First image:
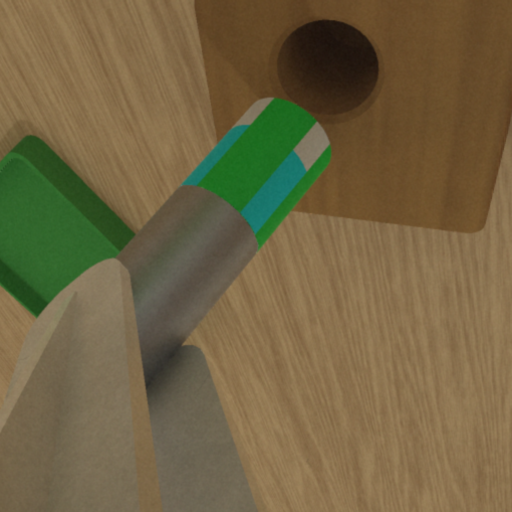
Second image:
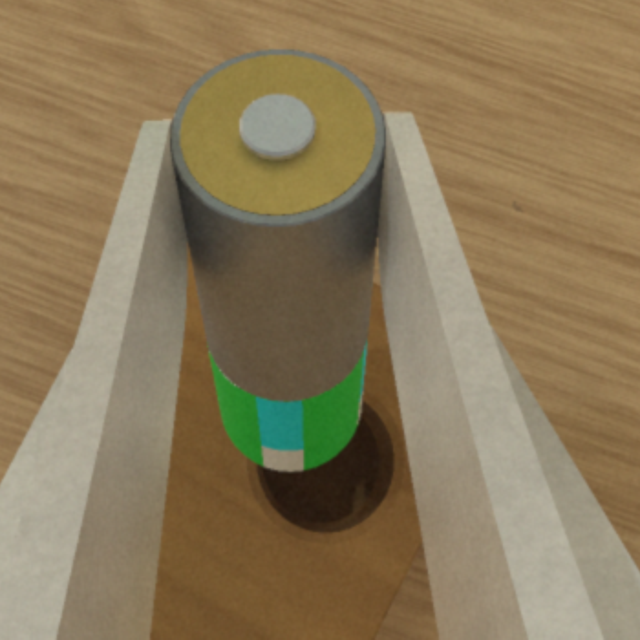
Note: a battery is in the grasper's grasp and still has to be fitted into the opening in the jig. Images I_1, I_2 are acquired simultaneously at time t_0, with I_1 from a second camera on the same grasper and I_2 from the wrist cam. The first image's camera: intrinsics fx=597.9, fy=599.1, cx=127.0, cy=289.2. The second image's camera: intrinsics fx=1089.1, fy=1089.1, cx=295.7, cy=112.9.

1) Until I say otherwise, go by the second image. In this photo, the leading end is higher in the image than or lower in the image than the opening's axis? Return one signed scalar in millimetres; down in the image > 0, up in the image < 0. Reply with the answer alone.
-8

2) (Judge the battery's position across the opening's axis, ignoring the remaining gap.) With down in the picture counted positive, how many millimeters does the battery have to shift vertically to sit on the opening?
8 mm

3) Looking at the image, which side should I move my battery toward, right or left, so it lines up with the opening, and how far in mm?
Right, 5 mm

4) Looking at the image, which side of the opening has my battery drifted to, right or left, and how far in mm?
Left, 5 mm

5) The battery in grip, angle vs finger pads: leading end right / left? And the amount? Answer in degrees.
0.3 degrees right

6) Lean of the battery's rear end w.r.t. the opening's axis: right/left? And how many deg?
0.9 degrees left

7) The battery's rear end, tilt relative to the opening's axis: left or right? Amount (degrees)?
0.9 degrees left

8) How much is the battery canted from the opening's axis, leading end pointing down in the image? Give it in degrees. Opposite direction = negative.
18.2

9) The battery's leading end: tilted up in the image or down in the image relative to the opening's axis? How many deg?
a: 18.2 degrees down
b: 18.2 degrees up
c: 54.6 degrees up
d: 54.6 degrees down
a
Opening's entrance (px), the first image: (323, 73)
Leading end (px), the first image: (288, 136)
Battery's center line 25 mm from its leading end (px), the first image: (220, 216)
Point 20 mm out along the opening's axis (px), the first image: (292, 124)
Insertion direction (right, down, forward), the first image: [0.48, -0.70, 0.54]
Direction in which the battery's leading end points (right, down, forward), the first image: [0.64, -0.73, 0.26]
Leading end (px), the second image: (290, 401)
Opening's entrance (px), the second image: (325, 459)
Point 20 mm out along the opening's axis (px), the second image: (329, 458)
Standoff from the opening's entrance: 11 mm
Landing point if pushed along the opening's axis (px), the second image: (290, 405)
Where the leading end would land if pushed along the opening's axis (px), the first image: (305, 109)
